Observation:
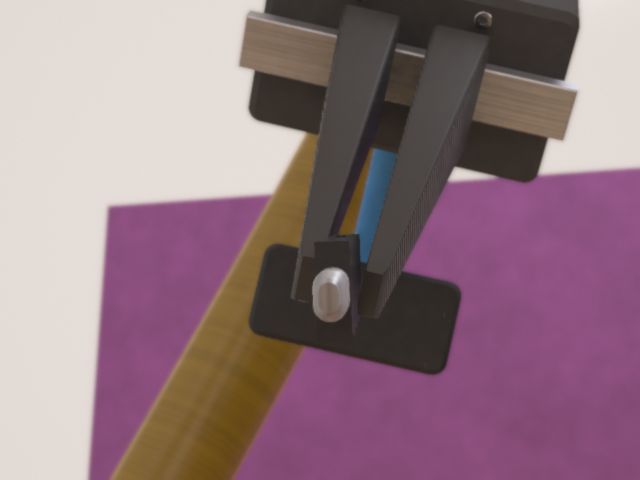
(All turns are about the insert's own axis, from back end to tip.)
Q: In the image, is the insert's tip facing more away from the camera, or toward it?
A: toward
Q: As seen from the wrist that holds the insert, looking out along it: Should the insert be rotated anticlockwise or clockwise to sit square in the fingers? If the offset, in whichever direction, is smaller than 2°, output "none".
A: anticlockwise
